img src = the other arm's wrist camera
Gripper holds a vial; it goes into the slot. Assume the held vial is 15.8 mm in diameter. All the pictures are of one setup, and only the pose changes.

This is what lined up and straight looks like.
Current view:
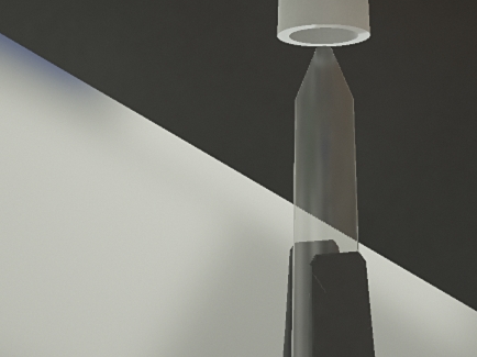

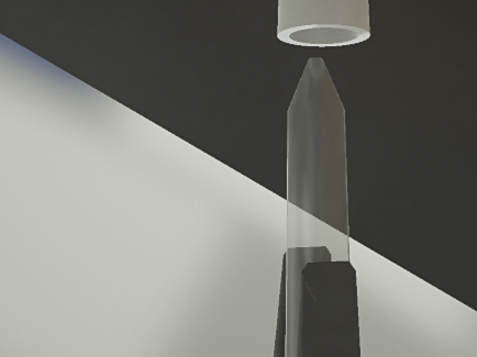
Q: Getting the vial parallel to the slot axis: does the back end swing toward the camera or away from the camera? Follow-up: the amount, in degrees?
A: Toward, 2 deg
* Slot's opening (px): (323, 36)
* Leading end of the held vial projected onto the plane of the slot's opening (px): (315, 39)
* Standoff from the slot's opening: 5.5 mm

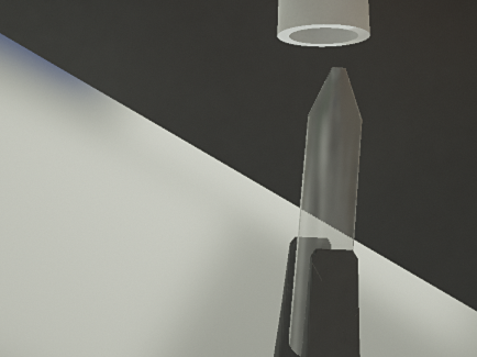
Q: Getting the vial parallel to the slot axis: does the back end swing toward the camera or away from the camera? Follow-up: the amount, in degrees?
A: Toward, 13 deg
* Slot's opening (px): (323, 36)
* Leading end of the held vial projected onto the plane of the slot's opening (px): (338, 43)
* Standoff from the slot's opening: 7.2 mm

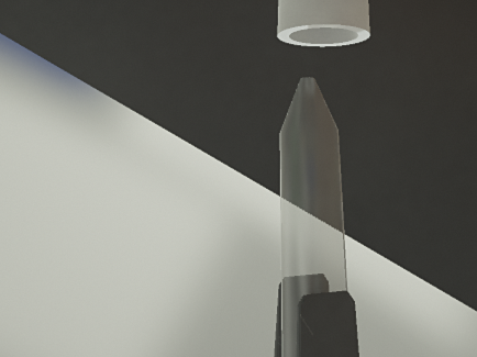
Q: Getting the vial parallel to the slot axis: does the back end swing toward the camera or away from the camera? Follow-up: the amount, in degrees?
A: Away, 2 deg
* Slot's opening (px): (323, 36)
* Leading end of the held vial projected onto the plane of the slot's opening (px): (307, 39)
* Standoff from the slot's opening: 11.1 mm

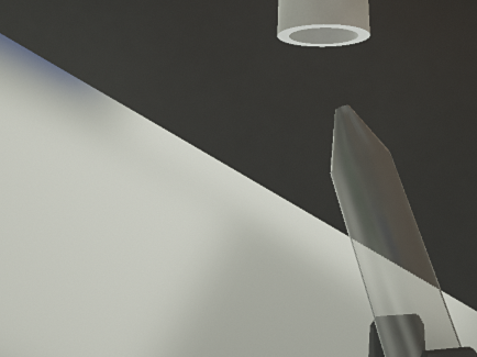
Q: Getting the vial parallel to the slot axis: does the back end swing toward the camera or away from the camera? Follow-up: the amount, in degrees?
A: Away, 10 deg
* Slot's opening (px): (323, 36)
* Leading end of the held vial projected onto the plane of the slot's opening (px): (340, 35)
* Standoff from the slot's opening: 19.7 mm

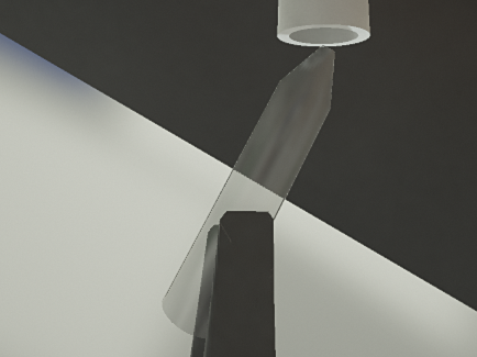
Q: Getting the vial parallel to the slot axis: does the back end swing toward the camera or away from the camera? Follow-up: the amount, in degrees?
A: Toward, 6 deg
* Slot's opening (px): (323, 36)
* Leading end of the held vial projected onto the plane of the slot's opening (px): (328, 37)
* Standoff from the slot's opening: 3.1 mm

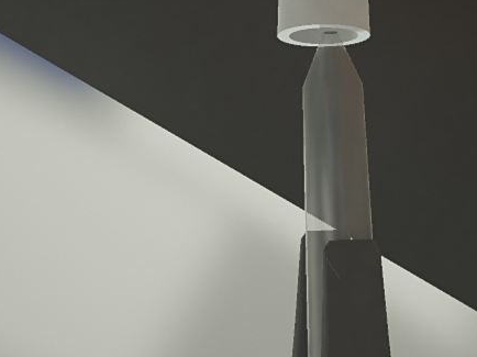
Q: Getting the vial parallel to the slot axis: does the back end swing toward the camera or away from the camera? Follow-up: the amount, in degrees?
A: Toward, 2 deg
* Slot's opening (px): (323, 36)
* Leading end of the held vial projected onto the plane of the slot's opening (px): (330, 31)
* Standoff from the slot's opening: 0.2 mm

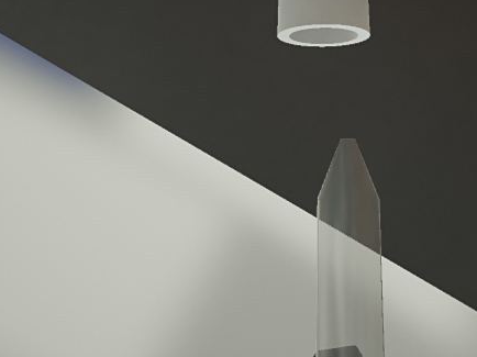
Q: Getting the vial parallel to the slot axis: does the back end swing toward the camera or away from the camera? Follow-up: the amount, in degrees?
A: Toward, 3 deg
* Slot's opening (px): (323, 36)
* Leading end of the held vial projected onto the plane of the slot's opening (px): (344, 37)
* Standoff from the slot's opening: 27.4 mm
